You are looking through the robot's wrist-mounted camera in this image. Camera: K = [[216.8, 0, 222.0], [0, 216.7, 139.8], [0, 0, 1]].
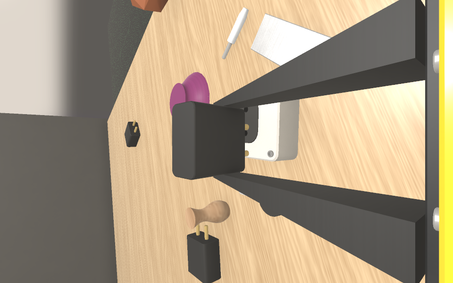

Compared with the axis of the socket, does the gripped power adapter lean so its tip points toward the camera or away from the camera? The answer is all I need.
away
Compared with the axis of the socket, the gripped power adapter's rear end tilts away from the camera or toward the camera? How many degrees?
toward, 8°
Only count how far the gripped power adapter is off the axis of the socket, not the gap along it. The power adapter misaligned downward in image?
Yes
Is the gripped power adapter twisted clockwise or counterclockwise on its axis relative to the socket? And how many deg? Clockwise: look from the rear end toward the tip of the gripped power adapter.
counterclockwise, 2°
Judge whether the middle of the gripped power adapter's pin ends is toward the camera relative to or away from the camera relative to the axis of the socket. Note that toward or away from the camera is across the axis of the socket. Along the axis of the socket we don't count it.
toward
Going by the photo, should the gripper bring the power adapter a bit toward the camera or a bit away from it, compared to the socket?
A bit away from the camera, 12.9 mm.
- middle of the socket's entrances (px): [245, 121]
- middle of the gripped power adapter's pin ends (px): [247, 140]
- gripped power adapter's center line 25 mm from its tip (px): [222, 140]
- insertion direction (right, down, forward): [0.80, 0.00, 0.60]
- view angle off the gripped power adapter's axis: 38°
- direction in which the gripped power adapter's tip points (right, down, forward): [0.70, 0.00, 0.71]
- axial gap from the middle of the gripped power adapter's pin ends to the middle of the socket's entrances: 9.8 mm
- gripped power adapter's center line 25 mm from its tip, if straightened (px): [219, 140]
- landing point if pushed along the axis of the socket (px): [256, 140]
